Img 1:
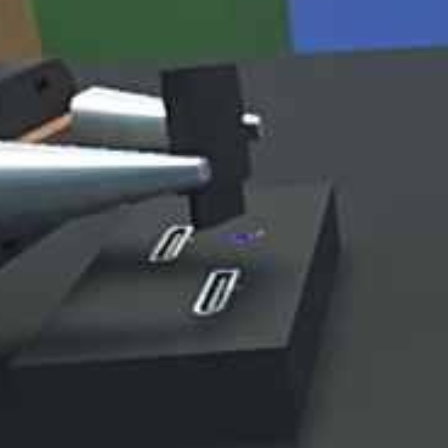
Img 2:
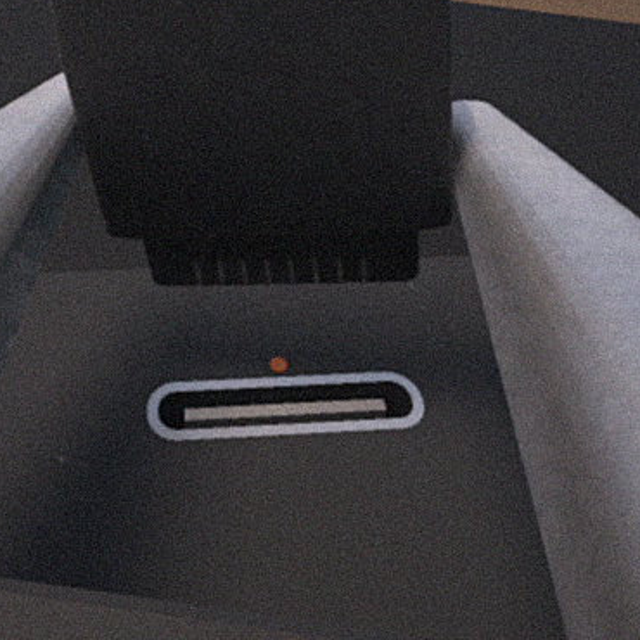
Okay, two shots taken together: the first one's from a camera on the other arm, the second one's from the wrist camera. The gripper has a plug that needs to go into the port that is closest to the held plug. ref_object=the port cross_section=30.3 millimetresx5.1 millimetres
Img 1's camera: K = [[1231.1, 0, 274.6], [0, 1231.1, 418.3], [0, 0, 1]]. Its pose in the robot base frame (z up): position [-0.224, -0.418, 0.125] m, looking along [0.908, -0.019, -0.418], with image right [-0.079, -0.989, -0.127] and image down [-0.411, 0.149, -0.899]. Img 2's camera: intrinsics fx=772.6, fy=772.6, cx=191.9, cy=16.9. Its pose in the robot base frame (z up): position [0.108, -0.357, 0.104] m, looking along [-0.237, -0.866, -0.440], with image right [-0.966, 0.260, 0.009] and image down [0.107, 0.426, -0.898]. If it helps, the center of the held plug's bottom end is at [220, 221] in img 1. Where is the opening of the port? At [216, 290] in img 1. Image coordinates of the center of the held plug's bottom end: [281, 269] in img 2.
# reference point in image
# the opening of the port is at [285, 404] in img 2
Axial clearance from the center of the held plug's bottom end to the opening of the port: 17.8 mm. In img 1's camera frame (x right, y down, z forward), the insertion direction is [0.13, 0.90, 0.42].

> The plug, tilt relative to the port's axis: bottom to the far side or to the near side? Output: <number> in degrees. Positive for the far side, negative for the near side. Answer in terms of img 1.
-9
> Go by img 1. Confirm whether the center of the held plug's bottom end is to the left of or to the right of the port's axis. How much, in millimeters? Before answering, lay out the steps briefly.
Bottom at [220, 221], port at [216, 290]
Gap along the axis ≈ 17.8 mm
Pushed straight in, it lands at [230, 288]
Its miss has a component of 14.0 px right
Scale that way ≈ 3.86 px/mm
Offset = 14.0 / 3.86 = 3.6 mm
Final answer: right, 3.6 mm
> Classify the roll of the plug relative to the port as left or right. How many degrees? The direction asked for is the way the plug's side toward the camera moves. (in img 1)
left, 10°
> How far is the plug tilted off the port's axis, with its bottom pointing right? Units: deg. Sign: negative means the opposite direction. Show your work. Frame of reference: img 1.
Bottom at [220, 221]
30 mm back along its center line: [204, 100]
If it were straight, that would be at [202, 102]
The difference has a component of 2.0 px right
At about 4.08 px/mm, that's 2.0 / 4.08 = 0.5 mm
Its top leans asin(0.5 / 30) = 1° that way, so its bottom points left
Final answer: -1
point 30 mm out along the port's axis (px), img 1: [199, 176]
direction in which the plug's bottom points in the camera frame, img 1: [0.12, 0.96, 0.27]
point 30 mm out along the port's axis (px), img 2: [304, 203]
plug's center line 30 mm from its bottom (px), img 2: [250, 38]
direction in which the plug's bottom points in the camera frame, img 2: [0.15, 0.88, 0.46]
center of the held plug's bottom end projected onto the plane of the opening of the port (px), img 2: [273, 379]
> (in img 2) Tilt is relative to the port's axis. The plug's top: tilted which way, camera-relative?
Toward the camera.
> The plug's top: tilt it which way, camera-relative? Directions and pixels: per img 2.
Away from the camera.
